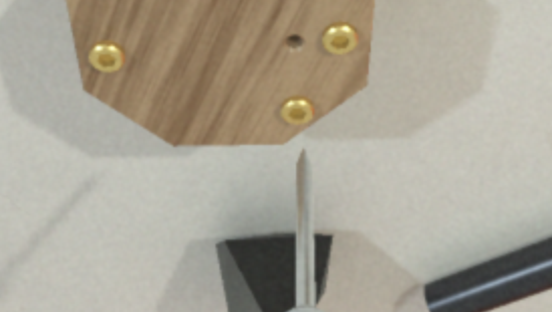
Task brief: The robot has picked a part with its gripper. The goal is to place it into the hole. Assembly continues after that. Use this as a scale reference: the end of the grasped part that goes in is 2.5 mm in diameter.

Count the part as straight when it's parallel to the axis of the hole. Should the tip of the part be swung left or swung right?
It should be swung left.
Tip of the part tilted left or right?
Right
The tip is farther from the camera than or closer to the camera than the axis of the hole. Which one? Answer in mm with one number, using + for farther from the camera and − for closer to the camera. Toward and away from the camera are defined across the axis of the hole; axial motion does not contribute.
-1
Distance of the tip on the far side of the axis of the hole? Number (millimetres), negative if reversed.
-1
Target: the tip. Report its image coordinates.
(303, 149)
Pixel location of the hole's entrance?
(294, 43)
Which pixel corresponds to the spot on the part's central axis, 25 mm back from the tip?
(305, 282)
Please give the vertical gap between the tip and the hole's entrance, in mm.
25 mm
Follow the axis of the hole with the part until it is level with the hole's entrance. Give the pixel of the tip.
(297, 41)
